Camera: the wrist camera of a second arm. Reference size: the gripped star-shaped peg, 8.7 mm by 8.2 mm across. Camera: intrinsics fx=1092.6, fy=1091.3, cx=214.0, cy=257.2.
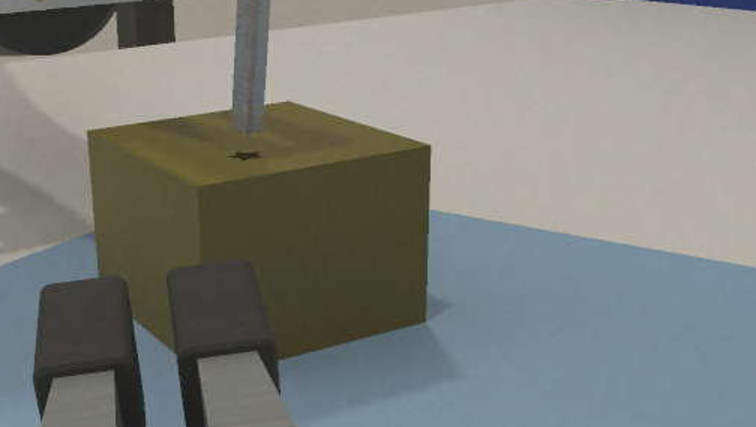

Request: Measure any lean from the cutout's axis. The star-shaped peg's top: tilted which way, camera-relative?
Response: Toward the camera.
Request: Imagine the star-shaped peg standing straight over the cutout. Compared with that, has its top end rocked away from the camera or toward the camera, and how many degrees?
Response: Toward the camera, 8 degrees.
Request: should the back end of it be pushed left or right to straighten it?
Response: left
